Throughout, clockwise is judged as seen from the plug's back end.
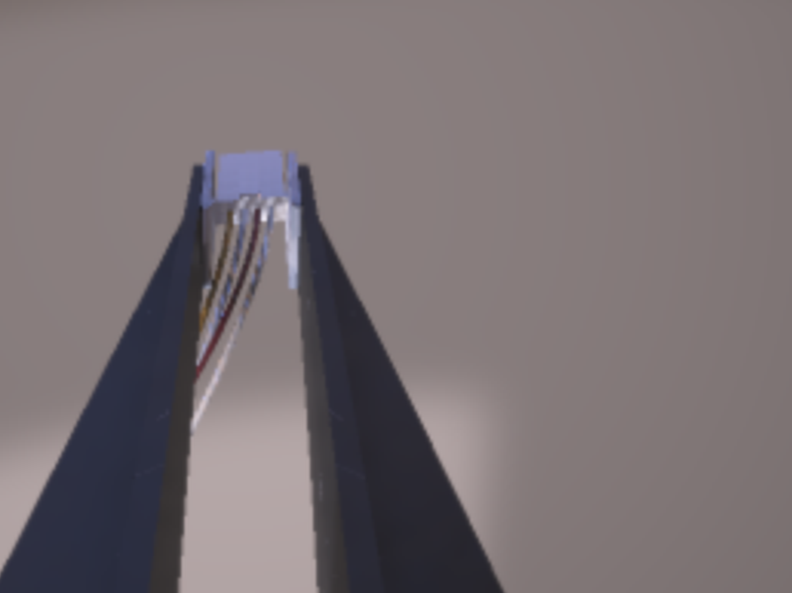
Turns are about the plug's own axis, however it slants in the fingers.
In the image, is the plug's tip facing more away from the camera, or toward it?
away
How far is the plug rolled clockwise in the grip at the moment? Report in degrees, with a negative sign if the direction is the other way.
-5.9
